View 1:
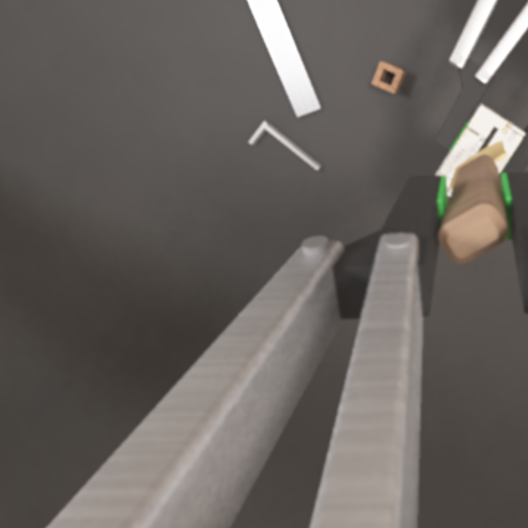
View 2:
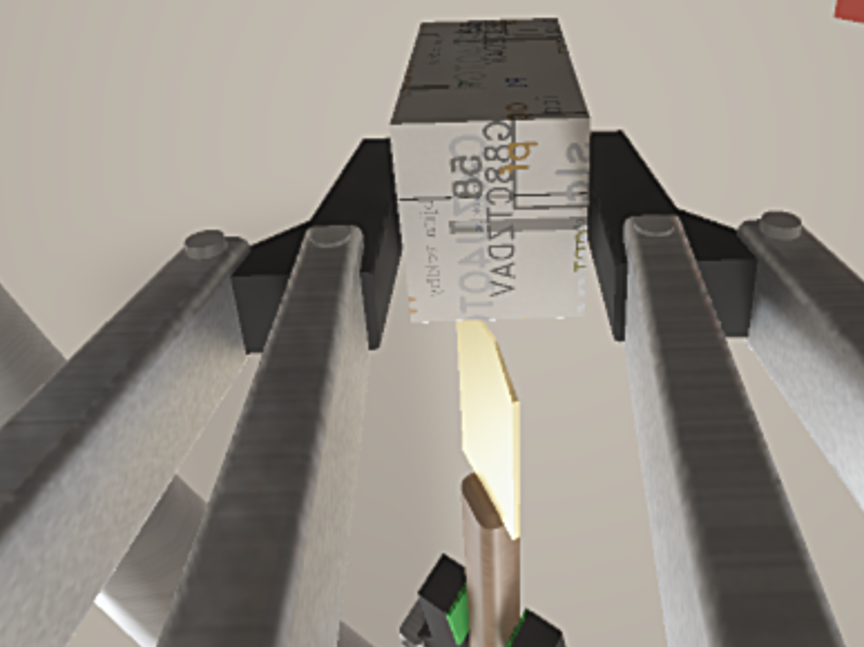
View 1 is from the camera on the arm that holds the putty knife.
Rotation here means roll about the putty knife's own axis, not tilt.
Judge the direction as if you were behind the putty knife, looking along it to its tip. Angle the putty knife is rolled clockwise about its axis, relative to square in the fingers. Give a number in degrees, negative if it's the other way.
-29
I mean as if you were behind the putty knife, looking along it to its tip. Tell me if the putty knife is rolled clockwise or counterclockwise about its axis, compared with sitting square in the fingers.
counterclockwise
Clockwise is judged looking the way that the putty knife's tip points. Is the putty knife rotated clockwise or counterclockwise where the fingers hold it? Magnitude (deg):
counterclockwise, 29 deg
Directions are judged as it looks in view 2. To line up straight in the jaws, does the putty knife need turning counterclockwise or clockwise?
counterclockwise
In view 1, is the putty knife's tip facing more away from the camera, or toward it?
away
